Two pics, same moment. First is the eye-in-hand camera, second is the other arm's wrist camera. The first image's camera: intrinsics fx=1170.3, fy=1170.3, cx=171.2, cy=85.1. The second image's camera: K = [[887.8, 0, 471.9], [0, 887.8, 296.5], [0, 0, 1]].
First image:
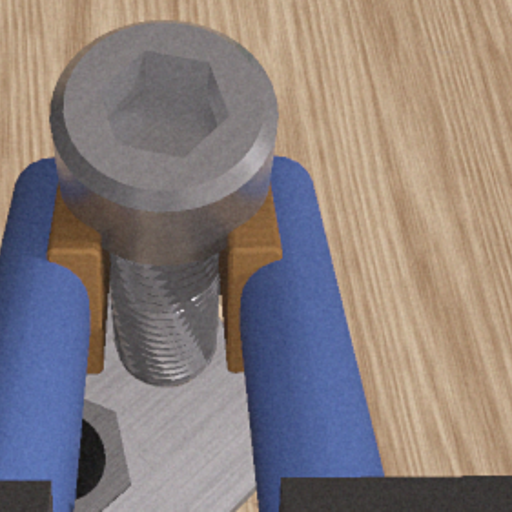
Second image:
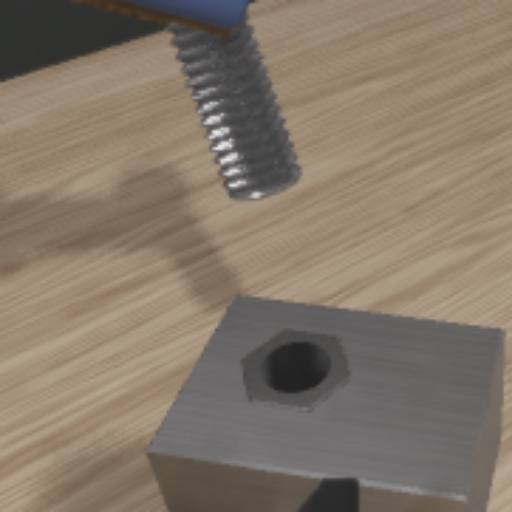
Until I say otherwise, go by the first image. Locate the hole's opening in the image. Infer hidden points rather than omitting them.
(62, 455)
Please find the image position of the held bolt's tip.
(165, 340)
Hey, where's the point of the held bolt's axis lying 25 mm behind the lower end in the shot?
(165, 285)
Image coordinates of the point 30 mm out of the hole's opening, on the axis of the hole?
(95, 409)
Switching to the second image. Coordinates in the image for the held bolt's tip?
(265, 185)
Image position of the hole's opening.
(295, 366)
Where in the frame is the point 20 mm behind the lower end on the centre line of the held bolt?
(238, 109)
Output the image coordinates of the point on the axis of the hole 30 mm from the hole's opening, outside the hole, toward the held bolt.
(282, 293)
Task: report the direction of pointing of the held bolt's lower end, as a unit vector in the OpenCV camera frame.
[0.22, 0.86, 0.47]
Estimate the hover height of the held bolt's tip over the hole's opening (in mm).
68.6
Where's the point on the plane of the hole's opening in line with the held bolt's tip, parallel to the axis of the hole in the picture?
(300, 373)
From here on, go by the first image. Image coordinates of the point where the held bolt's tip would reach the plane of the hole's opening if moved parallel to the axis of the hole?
(75, 458)
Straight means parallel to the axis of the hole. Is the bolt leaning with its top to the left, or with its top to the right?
Top to the left
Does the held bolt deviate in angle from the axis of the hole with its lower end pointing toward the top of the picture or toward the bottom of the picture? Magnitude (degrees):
3° up
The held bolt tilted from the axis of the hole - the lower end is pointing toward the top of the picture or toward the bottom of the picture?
Up
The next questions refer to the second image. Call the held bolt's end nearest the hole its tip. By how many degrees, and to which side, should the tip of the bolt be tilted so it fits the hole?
9° to the left
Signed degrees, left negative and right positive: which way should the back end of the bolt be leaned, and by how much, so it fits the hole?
+9°
